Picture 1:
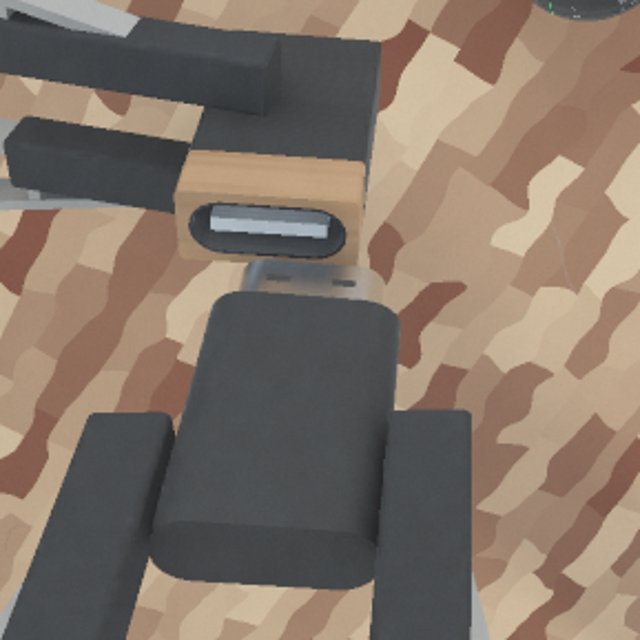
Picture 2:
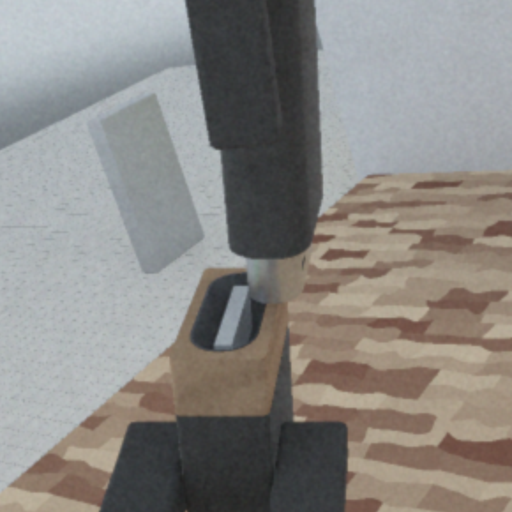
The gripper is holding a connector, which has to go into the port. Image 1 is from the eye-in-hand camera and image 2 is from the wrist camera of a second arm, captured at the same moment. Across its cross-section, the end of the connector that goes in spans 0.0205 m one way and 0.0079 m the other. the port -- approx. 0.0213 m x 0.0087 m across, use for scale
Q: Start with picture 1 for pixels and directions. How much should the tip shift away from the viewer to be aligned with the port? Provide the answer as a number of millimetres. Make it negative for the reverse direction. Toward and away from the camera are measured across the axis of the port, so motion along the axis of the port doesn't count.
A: -6
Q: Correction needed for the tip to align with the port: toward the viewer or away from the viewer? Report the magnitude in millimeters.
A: toward, 6 mm
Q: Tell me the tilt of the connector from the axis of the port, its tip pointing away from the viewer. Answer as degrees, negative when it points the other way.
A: 0
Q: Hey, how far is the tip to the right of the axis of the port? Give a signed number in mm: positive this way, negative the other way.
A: +8
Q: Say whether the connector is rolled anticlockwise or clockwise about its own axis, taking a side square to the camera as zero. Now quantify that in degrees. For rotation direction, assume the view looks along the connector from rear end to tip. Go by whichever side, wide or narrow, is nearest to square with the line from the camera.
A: anticlockwise, 5°
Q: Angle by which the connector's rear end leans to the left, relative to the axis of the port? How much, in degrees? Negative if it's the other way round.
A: 0
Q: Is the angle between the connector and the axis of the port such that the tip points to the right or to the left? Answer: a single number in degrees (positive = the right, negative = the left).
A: 0
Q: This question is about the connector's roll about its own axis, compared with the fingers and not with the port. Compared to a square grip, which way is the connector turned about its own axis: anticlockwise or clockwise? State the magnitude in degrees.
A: clockwise, 7°
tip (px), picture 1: (314, 281)
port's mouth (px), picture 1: (267, 231)
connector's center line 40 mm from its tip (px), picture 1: (270, 526)
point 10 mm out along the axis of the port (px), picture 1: (256, 281)
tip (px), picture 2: (282, 270)
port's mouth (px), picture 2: (232, 309)
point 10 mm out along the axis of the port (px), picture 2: (227, 248)
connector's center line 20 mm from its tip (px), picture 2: (274, 146)
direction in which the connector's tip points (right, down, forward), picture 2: [0.01, 0.92, 0.39]
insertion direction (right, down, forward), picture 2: [0.00, 0.92, 0.39]
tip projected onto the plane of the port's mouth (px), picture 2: (283, 285)
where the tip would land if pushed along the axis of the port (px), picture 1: (316, 268)
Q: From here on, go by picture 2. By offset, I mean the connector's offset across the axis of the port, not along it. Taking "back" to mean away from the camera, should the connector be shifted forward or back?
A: forward
